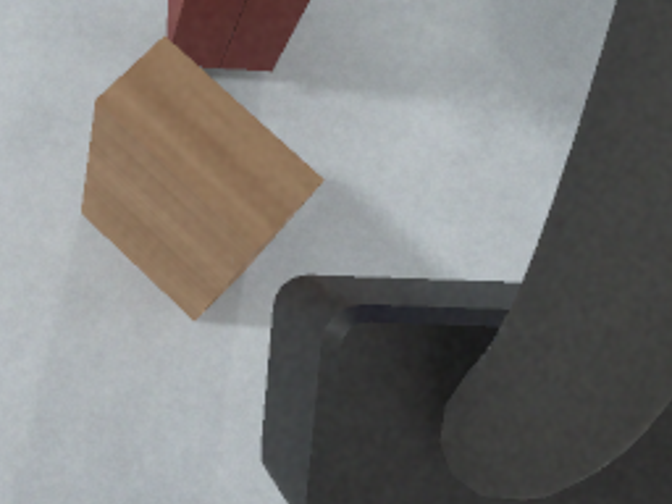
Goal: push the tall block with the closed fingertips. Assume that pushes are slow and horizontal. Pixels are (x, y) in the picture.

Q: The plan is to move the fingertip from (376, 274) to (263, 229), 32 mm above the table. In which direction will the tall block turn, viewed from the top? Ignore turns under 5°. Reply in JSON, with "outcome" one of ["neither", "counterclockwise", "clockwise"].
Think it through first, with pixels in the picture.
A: In the picture, it goes mostly left.
The center of mass is at (181, 199).
The push's line passes through the center of mass.
Pushing left, through the center of mass, slides it with almost no turn.
Answer: {"outcome": "neither"}
